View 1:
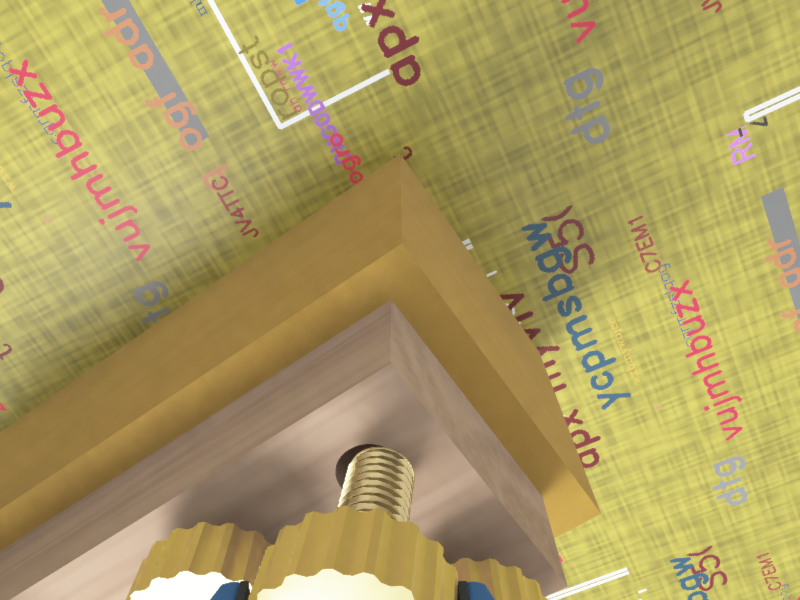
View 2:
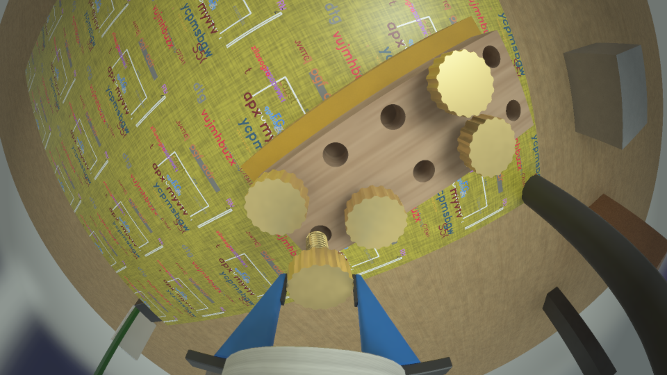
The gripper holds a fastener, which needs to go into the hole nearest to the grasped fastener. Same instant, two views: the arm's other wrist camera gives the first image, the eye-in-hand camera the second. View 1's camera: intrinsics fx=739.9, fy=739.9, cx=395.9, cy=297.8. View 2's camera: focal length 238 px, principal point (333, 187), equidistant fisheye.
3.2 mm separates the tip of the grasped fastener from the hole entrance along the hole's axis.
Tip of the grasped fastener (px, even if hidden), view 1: (381, 472)
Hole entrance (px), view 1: (369, 472)
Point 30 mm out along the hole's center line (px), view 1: (364, 563)
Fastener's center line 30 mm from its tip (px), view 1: (363, 567)
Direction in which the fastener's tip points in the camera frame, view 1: [0.10, -0.41, 0.91]
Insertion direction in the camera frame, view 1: [0.00, -0.40, 0.92]
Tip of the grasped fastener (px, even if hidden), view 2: (316, 239)
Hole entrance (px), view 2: (320, 234)
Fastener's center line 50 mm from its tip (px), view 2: (320, 289)
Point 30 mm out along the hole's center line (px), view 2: (318, 260)
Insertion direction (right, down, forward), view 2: [0.00, -0.40, 0.92]
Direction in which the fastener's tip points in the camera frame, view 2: [-0.10, -0.38, 0.92]
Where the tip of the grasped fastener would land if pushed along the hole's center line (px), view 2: (316, 237)
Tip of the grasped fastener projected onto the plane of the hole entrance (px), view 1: (381, 464)
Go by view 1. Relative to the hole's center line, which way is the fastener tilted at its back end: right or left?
Left
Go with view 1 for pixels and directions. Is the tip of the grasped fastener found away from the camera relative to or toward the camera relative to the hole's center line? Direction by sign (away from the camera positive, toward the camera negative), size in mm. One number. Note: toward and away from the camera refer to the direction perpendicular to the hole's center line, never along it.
-2.4
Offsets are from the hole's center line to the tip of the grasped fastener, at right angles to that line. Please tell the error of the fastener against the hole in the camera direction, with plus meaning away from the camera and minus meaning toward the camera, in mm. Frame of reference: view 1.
-2.4 mm
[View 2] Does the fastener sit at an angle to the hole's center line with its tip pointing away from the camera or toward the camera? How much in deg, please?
Away, 1.5°
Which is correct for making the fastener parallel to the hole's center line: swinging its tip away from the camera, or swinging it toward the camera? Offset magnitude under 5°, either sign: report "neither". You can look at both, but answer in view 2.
neither
